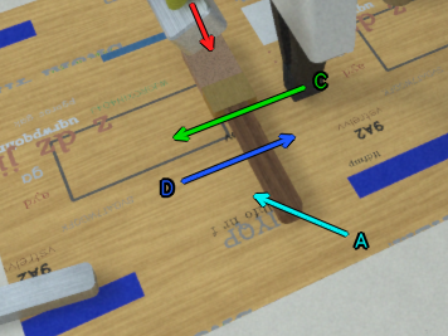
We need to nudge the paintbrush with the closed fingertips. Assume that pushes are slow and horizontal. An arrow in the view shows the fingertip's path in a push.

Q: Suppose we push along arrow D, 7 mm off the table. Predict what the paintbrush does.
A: It slides, and turns counterclockwise by about 30° (seen from above).
